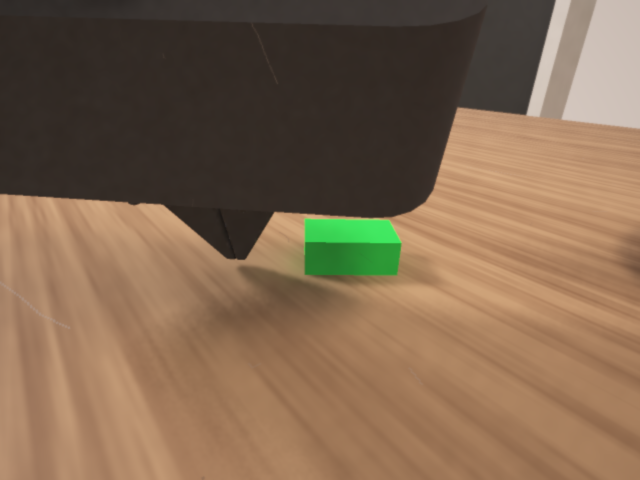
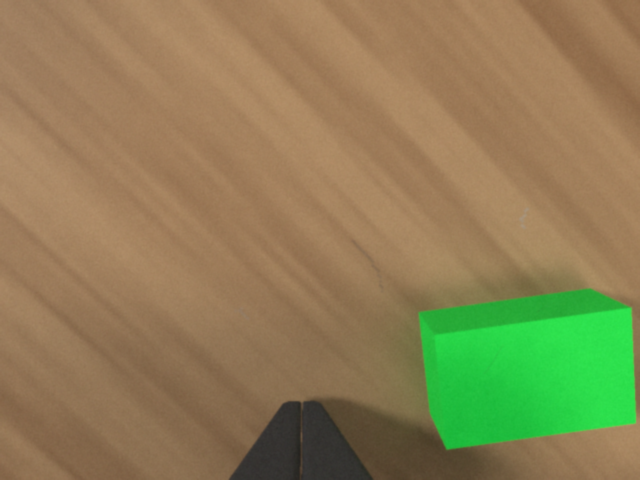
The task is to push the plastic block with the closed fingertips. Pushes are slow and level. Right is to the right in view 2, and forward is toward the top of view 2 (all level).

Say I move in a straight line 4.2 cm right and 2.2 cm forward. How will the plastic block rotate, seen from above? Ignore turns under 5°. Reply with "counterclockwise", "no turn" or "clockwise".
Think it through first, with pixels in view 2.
The push goes from (301, 405) to (480, 313).
In view 2, it goes mostly right.
The center of mass is at (521, 364). Projected to the push's height, it's at (515, 358).
The push's line passes above the center of mass.
Pushing right, above the center of mass, turns it clockwise.
Answer: clockwise

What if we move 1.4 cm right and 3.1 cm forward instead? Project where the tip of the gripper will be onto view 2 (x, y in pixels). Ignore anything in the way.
(360, 280)
